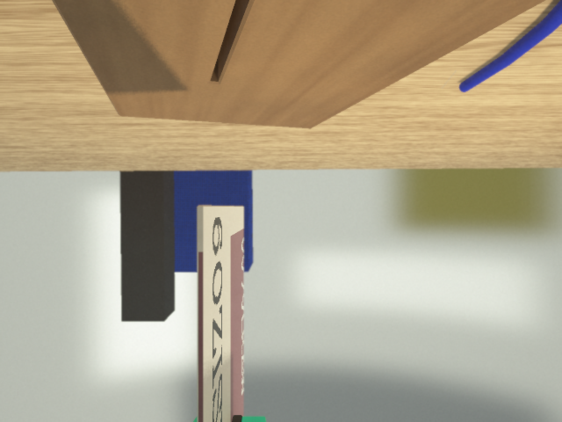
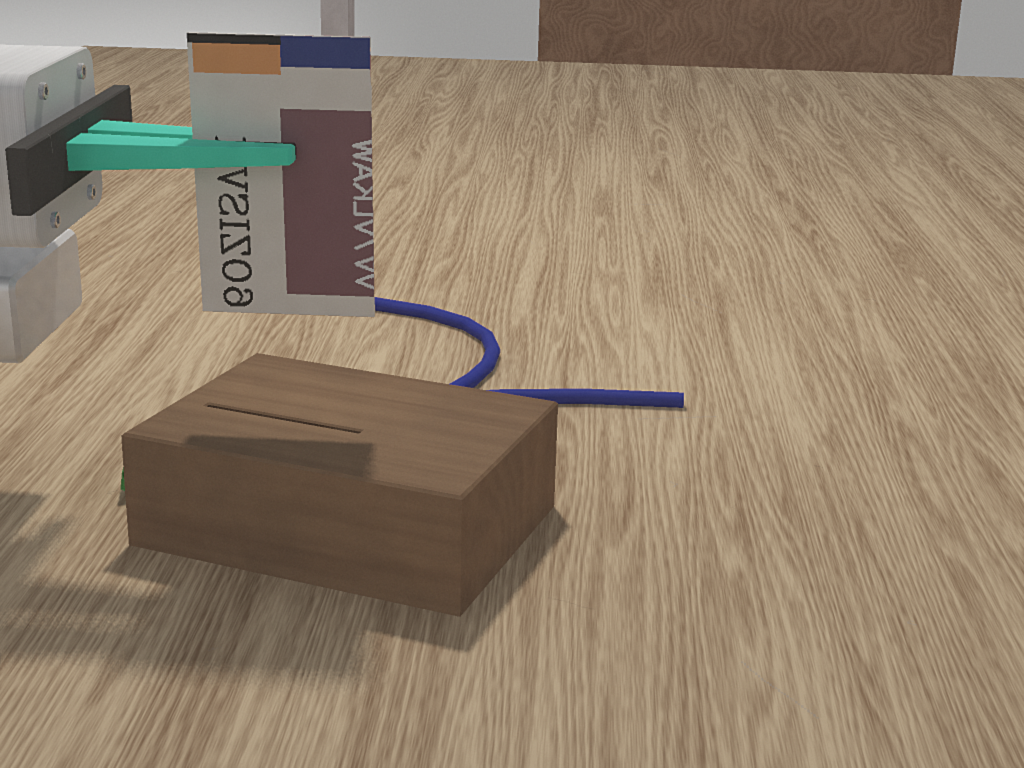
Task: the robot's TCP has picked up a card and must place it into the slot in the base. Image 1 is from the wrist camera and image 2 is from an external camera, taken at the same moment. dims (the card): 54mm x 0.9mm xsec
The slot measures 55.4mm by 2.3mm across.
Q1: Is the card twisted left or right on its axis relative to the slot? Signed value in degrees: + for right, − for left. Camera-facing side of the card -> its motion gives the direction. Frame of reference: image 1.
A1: -18

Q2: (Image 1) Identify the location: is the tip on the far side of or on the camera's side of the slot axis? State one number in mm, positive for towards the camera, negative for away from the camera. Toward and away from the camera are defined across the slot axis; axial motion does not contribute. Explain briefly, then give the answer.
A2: Image 1: tip at [228, 205], slot at [229, 39]
Image 2: tip at [288, 314], slot at [282, 417]
Let g be the gap along the axis, d the offset away from image 1's camera, and s the offset to the right in image 1
s ≈ -0.6 mm
In image 1 it looks 33.4 mm out along the axis: 0.9 g + 0.43 d = 33.4
In image 2 it looks 3.0 mm across the axis (right is positive): 0.94 d + 0.35 s = 3.0
Solving: g = 35.5 mm, d = 3.4 mm
=> -3.4

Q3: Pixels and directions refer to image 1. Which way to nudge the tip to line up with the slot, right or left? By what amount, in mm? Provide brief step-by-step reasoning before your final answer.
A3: Tip at [228, 205], slot at [229, 39]
Gap along the axis ≈ 35.4 mm
Pushed straight in, it lands at [227, 46]
Its miss has a component of 2.6 px left
Scale that way ≈ 4.65 px/mm
Offset = 2.6 / 4.65 = 0.6 mm
=> right, 0.6 mm
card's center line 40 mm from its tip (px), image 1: [228, 385]
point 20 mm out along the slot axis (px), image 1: [230, 133]
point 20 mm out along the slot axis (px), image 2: [280, 359]
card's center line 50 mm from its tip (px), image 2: [282, 156]
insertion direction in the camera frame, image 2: [-0.03, 0.94, 0.35]
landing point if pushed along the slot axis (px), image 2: [291, 419]
